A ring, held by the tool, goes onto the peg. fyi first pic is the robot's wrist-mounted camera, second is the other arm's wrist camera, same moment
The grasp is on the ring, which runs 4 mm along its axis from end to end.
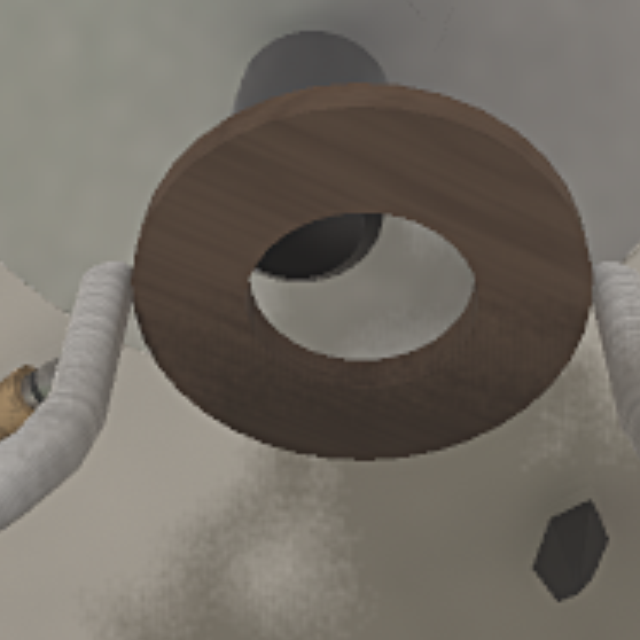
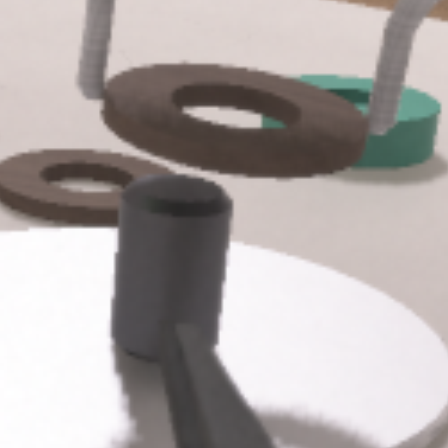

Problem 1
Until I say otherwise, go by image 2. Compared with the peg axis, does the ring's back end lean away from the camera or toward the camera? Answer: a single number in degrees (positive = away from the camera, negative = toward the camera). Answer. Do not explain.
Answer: -3

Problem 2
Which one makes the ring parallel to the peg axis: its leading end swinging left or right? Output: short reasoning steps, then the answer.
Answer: Leading end at [231, 129]
10 mm back along its center line: [241, 72]
If it were straight, that would be at [238, 71]
The difference has a component of 3.4 px right
At about 6.07 px/mm, that's 3.4 / 6.07 = 0.6 mm
Its back end leans asin(0.6 / 10) = 3° that way, so its leading end points left
So: Right

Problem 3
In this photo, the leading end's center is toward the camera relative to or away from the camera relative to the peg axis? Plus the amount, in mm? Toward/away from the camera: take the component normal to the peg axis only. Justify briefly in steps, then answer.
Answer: Image 2: leading end at [231, 129], peg at [178, 187]
Image 1: leading end at [362, 277], peg at [292, 220]
Let g be the gap along the axis, d the offset away from image 2's camera, and s the offset to the right in image 2
s ≈ 8.0 mm
In image 2 it looks 10.5 mm out along the axis: 0.95 g + 0.3 d = 10.5
In image 1 it looks 4.3 mm out along the axis: 0.56 g - 0.83 d - 0.1 s = 4.3
Solving: g = 10.7 mm, d = 1.1 mm
So: Away, 1.1 mm

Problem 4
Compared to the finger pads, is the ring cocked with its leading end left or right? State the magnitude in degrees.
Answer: Hard to tell from this view: somewhere between 28 deg left and 5 deg right. A closer look or another angle would help.
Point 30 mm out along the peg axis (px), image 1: [256, 410]
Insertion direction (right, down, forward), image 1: [0.05, -0.59, 0.81]
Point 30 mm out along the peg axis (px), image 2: [194, 13]
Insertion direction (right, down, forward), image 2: [-0.06, 0.91, 0.40]
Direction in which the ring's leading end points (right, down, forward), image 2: [-0.11, 0.88, 0.46]
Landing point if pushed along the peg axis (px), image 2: [225, 189]
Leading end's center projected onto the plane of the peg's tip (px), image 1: [367, 218]

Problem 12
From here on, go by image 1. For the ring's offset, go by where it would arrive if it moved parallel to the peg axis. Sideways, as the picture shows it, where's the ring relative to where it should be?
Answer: Too far right

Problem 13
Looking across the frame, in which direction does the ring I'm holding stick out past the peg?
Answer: To the right.

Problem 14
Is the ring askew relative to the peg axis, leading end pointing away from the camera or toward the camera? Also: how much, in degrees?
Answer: Toward, 3 deg
